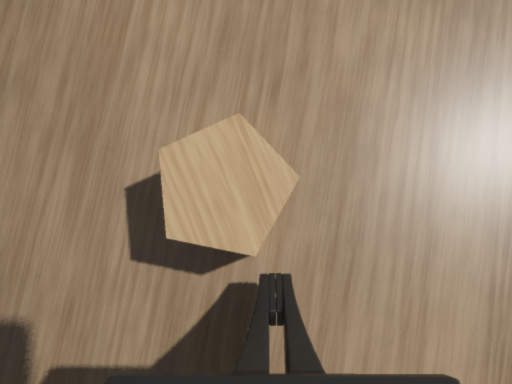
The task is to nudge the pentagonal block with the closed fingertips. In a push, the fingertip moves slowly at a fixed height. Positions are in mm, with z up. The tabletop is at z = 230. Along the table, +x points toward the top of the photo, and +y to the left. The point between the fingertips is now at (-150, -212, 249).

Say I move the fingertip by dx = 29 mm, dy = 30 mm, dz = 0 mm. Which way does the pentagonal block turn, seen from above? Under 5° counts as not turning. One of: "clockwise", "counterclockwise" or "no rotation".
clockwise

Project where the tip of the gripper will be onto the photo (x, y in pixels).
(201, 207)

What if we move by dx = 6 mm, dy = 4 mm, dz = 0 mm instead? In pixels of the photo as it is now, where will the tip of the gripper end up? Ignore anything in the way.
(264, 265)
